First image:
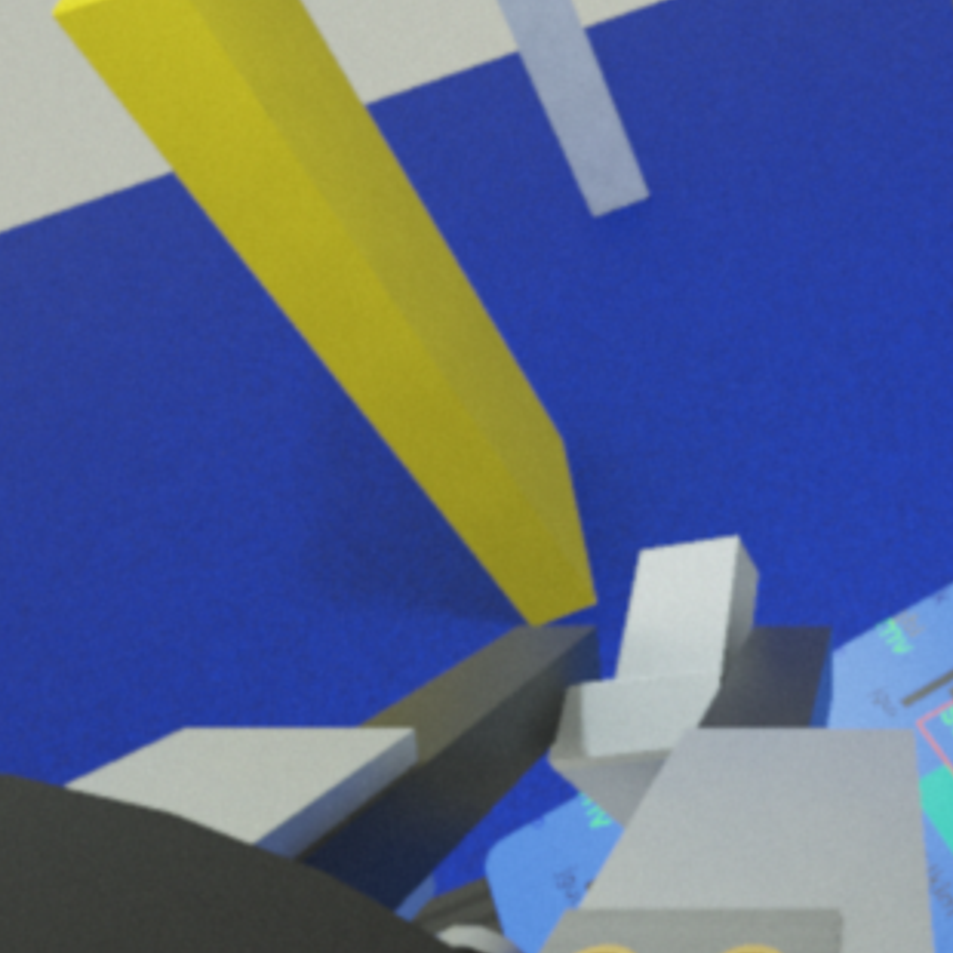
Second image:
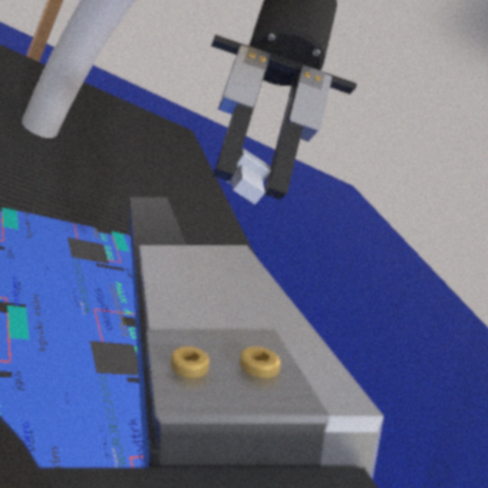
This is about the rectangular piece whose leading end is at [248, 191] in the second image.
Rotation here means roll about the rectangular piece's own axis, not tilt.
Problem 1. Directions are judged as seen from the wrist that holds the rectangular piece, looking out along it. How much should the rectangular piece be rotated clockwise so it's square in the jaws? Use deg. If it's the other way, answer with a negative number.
13
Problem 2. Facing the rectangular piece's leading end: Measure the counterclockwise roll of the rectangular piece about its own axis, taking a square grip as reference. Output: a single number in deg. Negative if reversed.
-13
